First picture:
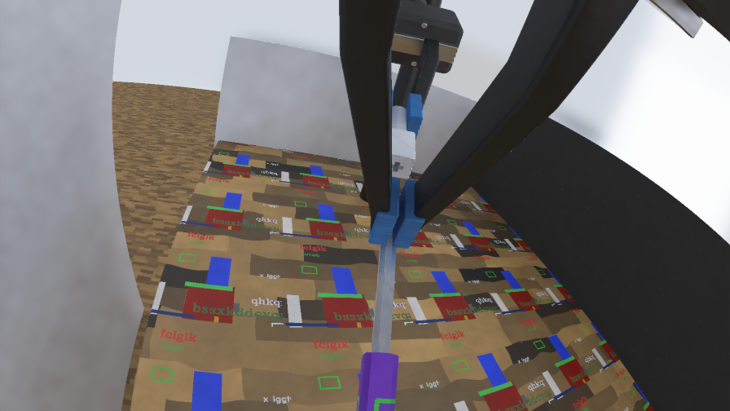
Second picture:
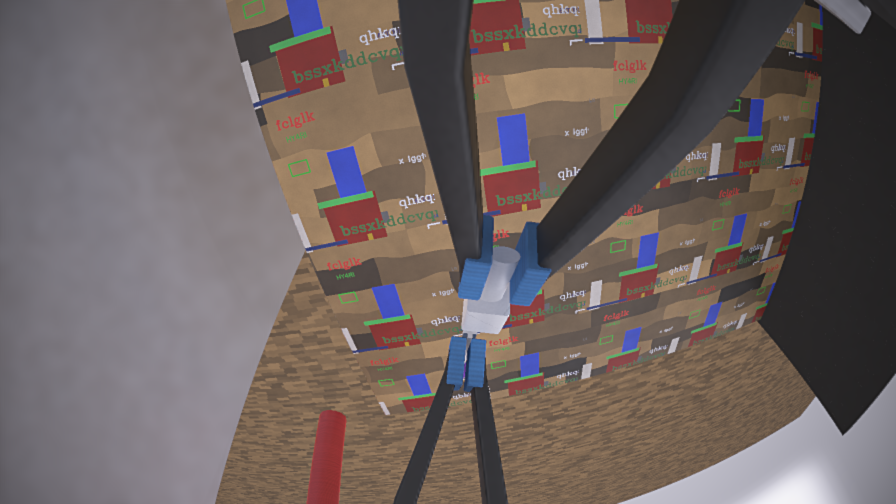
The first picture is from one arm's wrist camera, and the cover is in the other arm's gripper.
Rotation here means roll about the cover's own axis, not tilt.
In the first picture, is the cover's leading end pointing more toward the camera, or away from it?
toward
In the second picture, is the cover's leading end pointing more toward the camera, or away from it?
away
